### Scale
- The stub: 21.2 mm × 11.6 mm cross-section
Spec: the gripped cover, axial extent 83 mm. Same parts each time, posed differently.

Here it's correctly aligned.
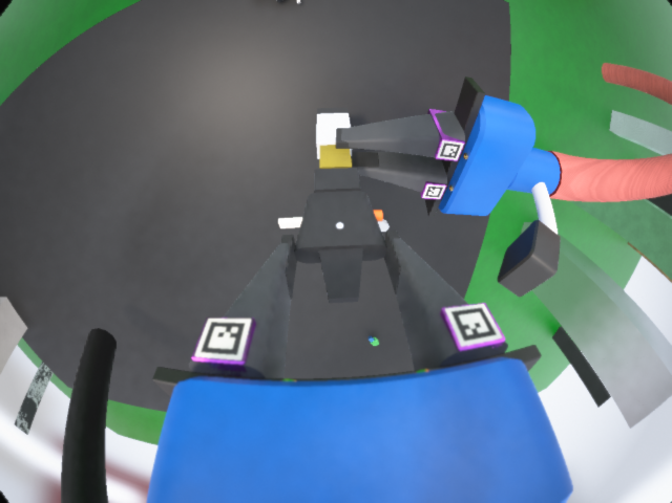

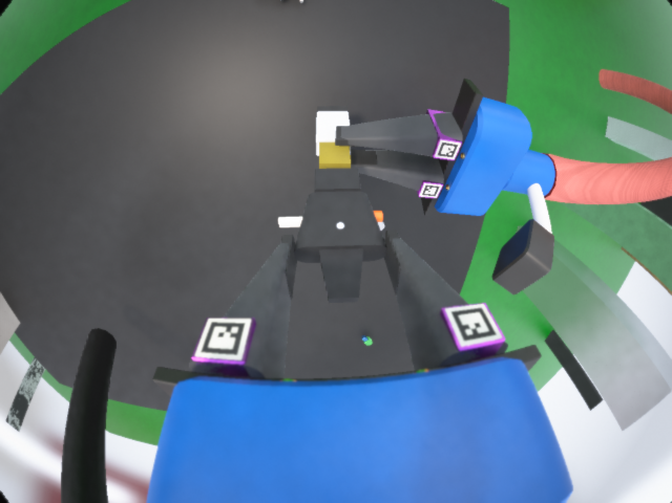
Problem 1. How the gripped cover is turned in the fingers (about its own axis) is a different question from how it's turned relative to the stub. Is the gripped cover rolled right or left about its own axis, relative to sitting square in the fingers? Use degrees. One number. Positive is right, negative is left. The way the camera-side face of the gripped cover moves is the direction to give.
2
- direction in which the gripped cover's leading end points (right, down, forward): [-0.05, -0.88, 0.47]

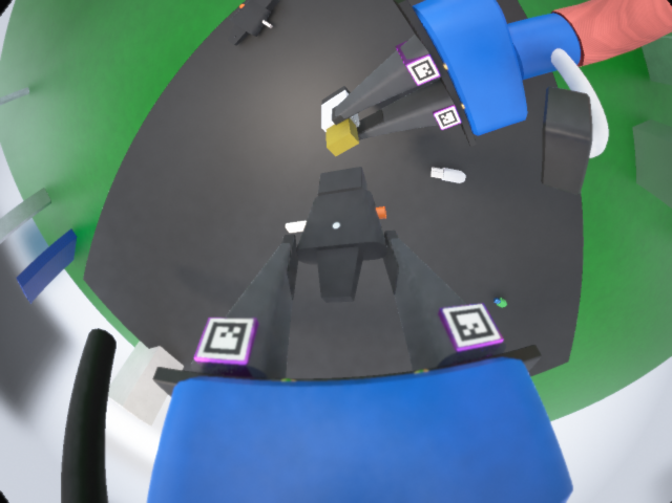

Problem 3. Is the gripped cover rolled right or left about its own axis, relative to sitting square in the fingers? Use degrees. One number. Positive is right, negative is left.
-15
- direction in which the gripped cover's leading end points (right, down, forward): [0.05, -0.87, 0.49]

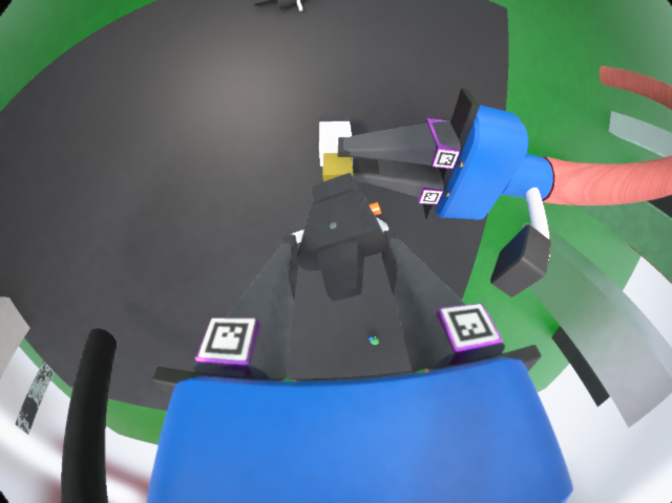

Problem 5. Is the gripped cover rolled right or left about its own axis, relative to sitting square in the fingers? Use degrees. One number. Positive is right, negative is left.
-21
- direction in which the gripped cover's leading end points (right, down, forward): [-0.06, -0.77, 0.63]

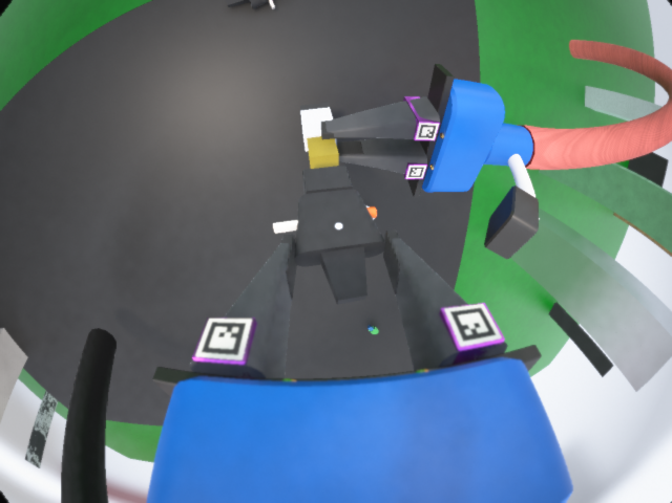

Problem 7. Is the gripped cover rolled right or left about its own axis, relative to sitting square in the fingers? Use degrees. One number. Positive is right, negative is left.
5
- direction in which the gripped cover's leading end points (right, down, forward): [-0.20, -0.88, 0.42]

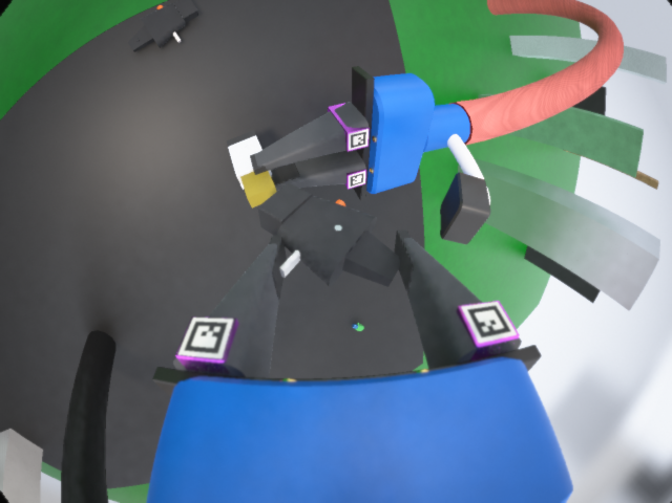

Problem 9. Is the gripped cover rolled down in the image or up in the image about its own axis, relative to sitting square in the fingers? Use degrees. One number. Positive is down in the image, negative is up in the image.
-12
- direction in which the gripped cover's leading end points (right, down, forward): [-0.84, -0.49, 0.23]

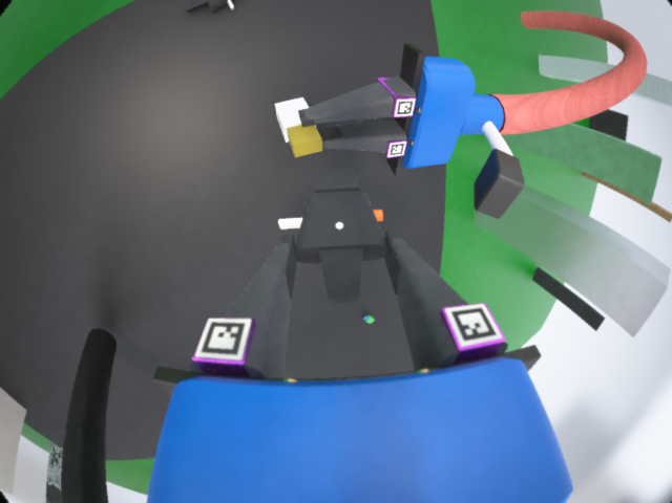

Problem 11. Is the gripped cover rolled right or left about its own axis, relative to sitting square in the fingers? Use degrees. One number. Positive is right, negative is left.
-1
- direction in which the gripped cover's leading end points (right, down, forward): [-0.05, -0.88, 0.47]

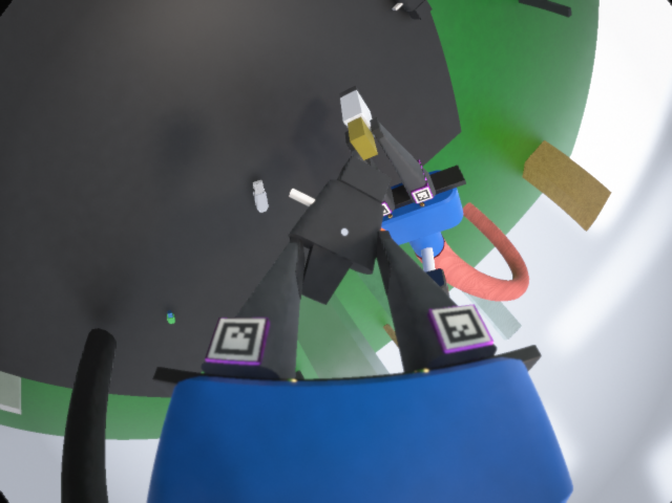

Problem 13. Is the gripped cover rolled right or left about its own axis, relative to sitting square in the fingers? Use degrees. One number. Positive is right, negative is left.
18
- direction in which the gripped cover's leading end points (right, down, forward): [0.37, -0.89, 0.25]
